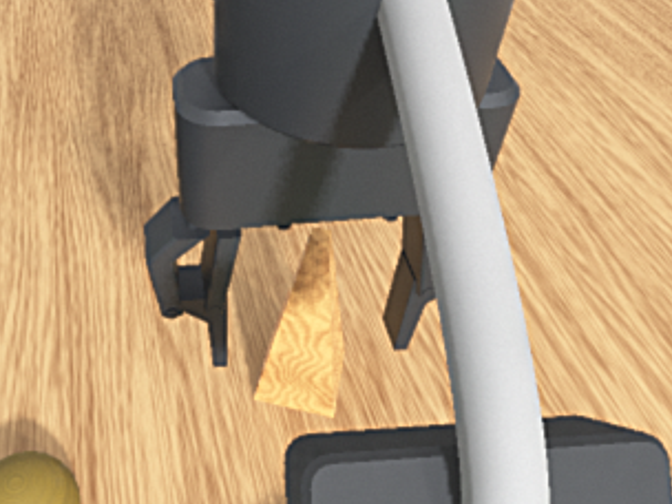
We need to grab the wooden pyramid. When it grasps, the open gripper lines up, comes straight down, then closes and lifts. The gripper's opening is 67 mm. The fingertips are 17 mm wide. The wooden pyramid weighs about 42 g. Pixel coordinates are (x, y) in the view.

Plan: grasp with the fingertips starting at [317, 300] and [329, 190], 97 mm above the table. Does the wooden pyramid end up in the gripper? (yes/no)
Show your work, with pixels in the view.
Way in: clear.
The fingers overlap it by 6 mm from their tips.
Width at the pads: 10 mm
Once gripped, the pads press on it about 10° from head-on.
Weight: about 42 g
Center of mass: [305, 339], 0 mm horizontally from the middle of where it's gripped
The pads can hold that.
Answer: yes
